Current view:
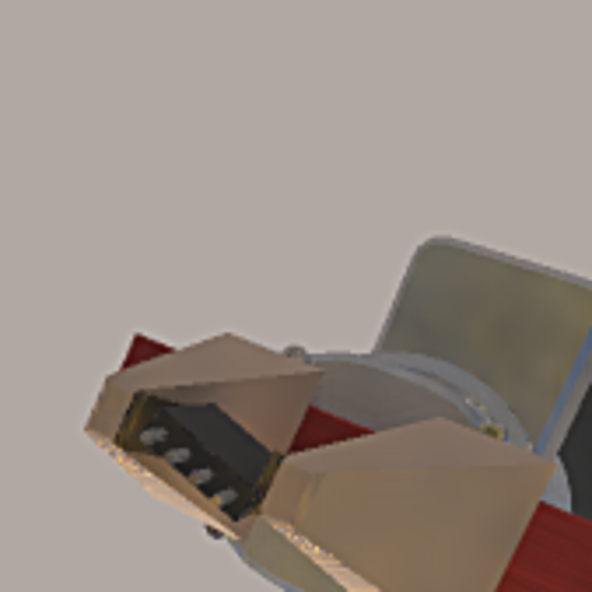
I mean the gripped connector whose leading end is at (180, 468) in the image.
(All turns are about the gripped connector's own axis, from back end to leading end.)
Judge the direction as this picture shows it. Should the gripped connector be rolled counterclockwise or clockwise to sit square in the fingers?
counterclockwise
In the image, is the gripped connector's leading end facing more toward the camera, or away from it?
toward
